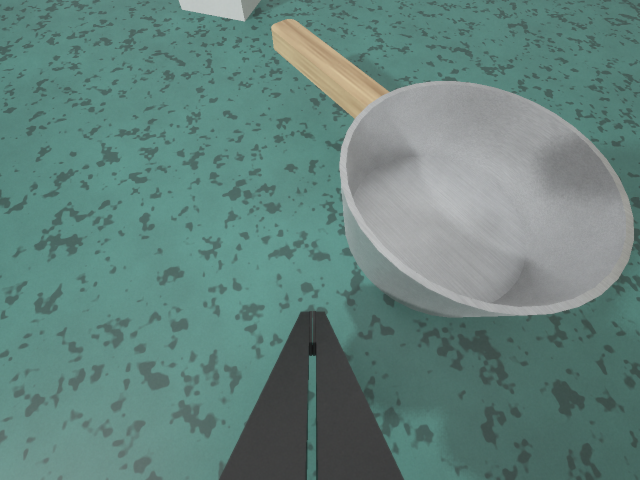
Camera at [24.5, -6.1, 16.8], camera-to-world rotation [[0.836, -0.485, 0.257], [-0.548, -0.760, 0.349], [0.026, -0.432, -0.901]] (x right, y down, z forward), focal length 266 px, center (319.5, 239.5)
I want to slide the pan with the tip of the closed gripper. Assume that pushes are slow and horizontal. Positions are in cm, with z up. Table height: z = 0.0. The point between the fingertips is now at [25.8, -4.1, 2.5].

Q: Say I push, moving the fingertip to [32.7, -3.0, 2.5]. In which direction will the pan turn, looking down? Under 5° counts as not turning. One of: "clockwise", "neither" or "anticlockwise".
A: neither

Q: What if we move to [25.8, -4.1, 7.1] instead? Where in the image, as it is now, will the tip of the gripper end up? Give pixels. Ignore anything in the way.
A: [312, 295]
